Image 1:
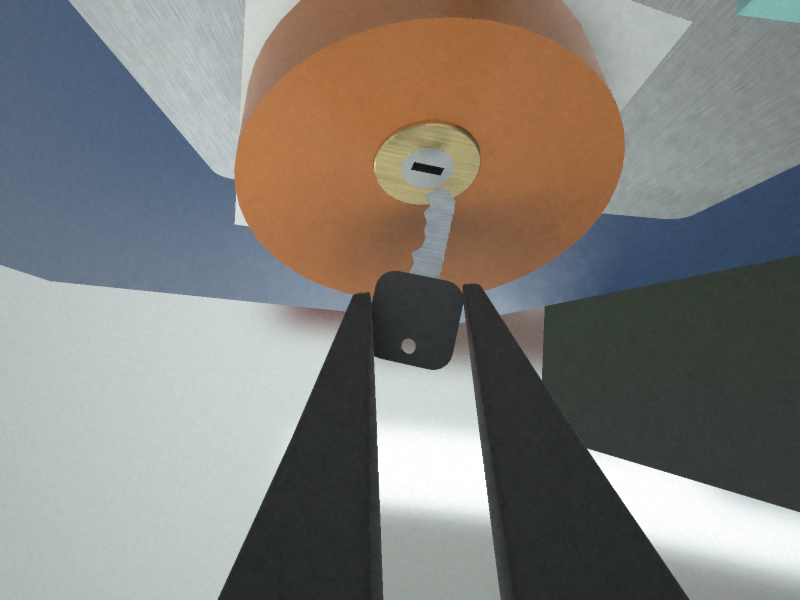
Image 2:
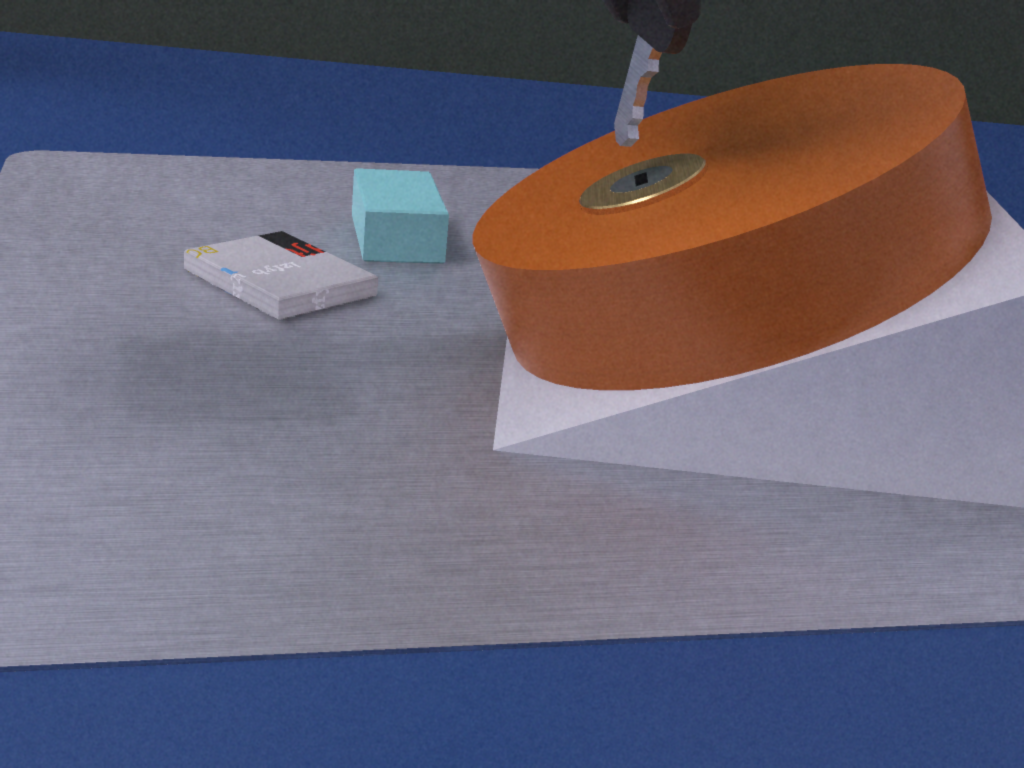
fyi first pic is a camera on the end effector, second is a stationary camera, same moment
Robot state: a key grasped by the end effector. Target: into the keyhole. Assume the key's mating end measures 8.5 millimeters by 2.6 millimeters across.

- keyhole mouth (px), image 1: (427, 168)
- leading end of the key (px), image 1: (442, 188)
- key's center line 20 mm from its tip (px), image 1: (426, 262)
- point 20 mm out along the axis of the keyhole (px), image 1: (433, 225)
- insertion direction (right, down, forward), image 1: [-0.05, -0.85, 0.52]
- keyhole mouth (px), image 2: (641, 179)
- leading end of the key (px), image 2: (623, 144)
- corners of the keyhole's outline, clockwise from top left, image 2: (634, 176), (646, 172), (648, 182), (635, 186)
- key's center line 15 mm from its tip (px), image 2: (640, 80)
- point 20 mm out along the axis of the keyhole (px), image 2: (614, 94)
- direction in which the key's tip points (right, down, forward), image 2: [-0.21, 0.84, 0.50]
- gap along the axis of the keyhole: 0.8 cm
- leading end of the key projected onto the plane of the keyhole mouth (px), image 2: (634, 178)
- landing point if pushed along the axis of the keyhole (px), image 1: (439, 166)
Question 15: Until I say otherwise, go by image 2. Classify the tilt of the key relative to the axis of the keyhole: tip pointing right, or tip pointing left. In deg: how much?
left, 31.3°
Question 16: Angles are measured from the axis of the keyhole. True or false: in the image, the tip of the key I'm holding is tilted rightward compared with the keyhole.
False
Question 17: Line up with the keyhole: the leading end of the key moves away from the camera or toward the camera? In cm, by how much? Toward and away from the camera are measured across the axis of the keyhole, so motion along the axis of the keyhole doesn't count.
toward, 0.3 cm
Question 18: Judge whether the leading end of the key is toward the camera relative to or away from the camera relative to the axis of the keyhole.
away
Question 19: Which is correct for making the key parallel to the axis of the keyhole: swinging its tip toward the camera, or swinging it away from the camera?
toward
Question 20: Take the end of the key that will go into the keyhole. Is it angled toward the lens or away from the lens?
Away from the lens
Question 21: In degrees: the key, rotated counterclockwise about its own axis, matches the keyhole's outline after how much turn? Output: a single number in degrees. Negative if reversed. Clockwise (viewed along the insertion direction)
-21.7
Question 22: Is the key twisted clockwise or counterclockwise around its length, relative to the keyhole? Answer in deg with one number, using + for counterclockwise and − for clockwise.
+21.7
